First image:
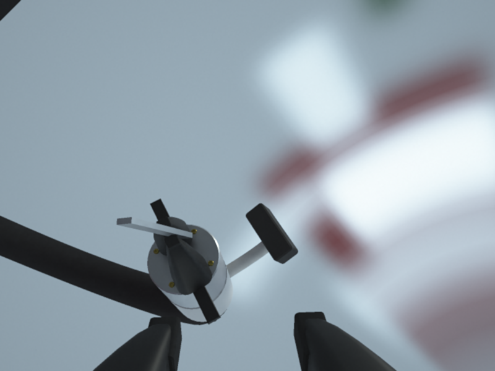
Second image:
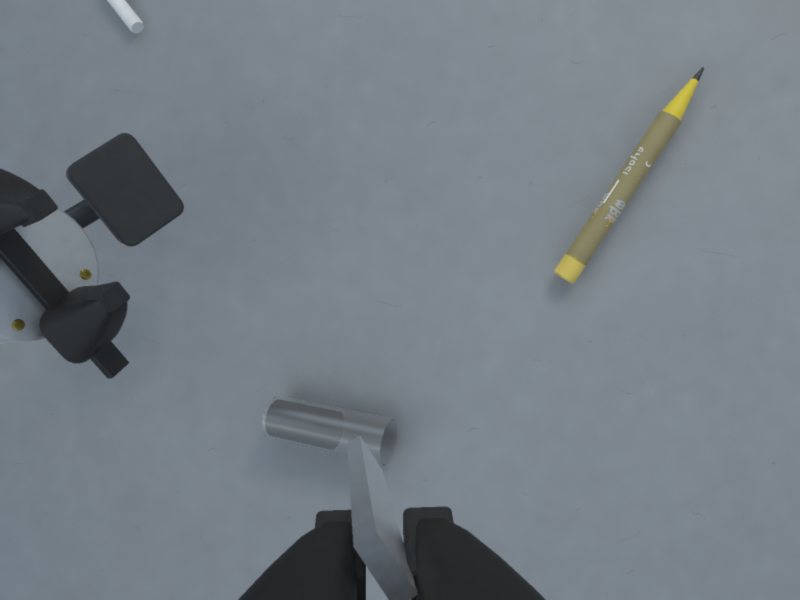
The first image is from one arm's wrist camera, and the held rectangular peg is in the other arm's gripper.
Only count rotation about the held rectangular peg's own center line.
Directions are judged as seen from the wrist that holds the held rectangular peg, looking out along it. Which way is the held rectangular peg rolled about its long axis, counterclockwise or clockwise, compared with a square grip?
Counterclockwise
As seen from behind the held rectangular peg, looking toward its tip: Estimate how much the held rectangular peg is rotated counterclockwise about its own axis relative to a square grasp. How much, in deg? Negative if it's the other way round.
32
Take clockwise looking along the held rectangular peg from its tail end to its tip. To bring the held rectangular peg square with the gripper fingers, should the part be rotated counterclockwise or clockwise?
Clockwise
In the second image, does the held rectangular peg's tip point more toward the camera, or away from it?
Away
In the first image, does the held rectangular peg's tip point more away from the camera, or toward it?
Toward
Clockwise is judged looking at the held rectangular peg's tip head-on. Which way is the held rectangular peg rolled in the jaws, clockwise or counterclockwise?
Clockwise
